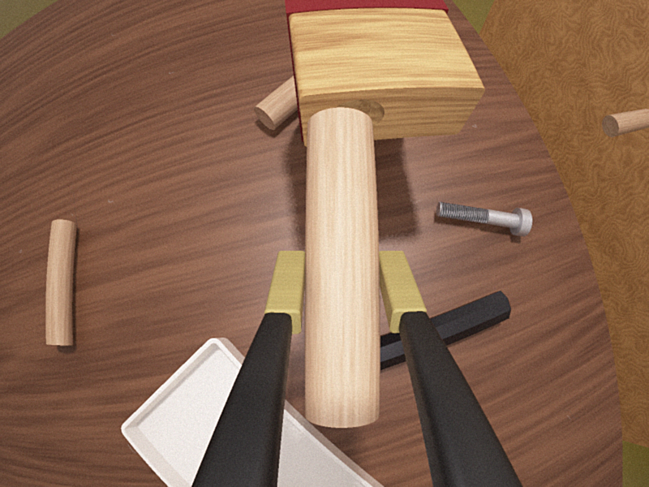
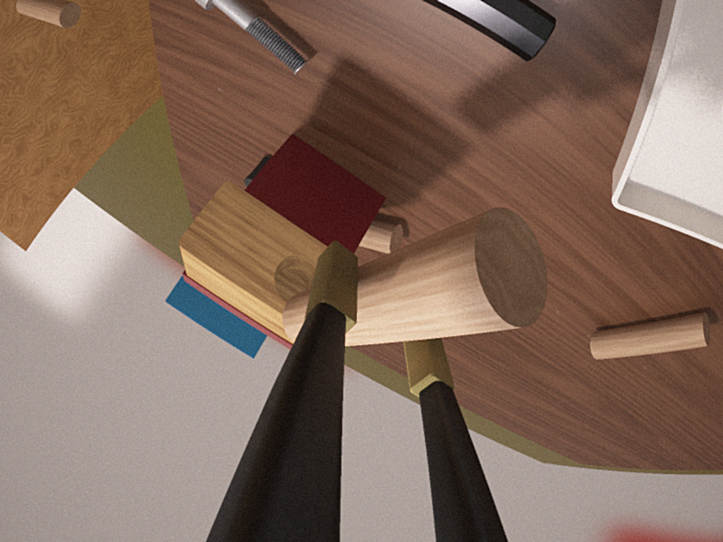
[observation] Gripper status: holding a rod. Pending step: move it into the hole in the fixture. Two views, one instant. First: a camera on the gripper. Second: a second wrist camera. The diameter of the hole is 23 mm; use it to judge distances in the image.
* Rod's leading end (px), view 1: (340,125)
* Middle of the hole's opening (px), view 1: (356,117)
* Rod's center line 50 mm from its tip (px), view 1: (342,277)
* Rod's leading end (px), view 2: (309,319)
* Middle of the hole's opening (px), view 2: (301,280)
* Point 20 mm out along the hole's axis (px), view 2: (314,268)
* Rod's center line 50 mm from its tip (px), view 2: (385,300)
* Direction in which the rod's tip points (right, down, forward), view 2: [-0.51, 0.21, 0.84]
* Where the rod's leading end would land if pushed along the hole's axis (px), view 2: (301,323)
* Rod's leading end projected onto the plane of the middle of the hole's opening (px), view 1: (333,94)
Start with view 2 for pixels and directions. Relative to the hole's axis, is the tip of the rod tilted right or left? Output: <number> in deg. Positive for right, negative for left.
-8
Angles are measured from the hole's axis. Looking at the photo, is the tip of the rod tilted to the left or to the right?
To the left.
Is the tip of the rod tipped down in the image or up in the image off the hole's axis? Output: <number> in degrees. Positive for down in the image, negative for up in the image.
-1
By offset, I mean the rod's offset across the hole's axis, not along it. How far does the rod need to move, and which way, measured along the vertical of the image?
18.2 mm toward the top
